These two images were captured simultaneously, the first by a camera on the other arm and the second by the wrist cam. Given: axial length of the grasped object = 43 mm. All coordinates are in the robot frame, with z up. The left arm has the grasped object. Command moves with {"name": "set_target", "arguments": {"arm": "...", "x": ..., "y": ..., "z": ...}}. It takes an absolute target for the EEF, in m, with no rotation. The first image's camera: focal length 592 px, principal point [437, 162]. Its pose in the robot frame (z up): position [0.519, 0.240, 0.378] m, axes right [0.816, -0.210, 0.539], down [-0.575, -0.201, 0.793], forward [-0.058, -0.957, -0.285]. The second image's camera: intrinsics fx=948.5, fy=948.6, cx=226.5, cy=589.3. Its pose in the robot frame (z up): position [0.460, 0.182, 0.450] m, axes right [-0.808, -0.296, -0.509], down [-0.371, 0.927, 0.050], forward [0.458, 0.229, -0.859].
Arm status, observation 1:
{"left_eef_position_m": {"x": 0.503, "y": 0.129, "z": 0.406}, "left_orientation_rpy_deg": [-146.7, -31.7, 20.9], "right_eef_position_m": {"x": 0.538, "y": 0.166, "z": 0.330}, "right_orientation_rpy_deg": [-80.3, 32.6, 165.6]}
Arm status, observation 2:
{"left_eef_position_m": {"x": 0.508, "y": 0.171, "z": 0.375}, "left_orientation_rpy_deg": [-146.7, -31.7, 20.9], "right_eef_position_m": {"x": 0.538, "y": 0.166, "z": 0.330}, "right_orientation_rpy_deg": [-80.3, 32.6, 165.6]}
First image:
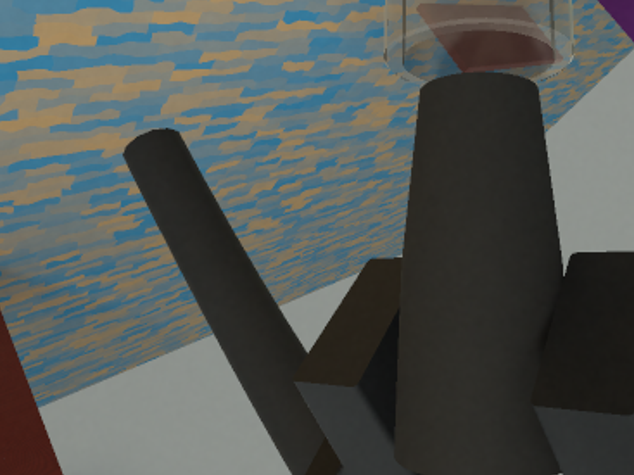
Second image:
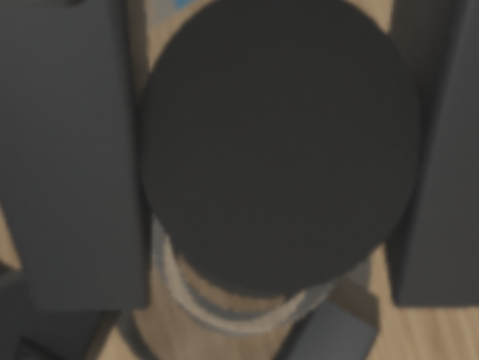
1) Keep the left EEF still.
{"name": "set_target", "arguments": {"arm": "left", "x": 0.508, "y": 0.171, "z": 0.375}}
